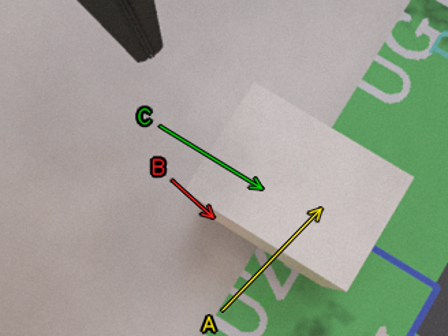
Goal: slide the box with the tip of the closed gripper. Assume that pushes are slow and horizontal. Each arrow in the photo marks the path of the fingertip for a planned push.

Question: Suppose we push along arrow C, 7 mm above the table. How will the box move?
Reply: It slides along with almost no turn.
